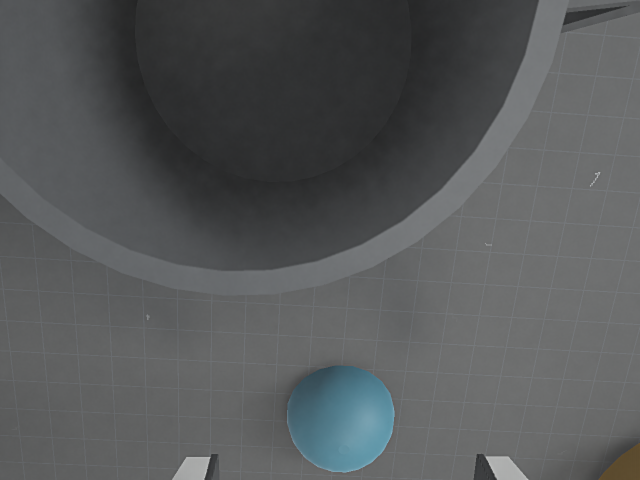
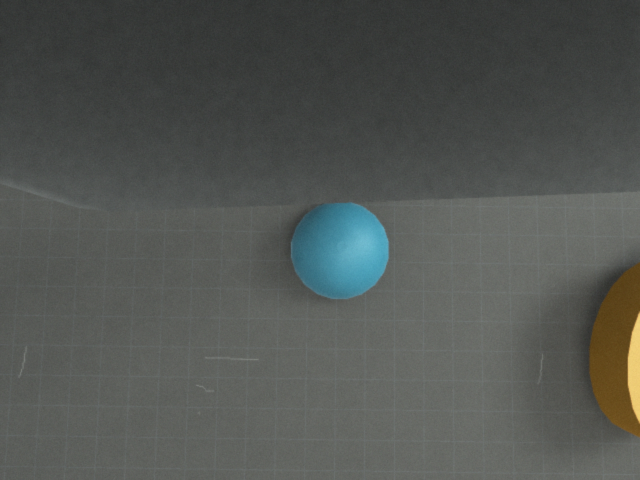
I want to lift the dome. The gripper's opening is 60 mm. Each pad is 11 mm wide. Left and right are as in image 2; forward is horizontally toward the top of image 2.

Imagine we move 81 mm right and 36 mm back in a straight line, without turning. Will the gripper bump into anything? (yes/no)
no
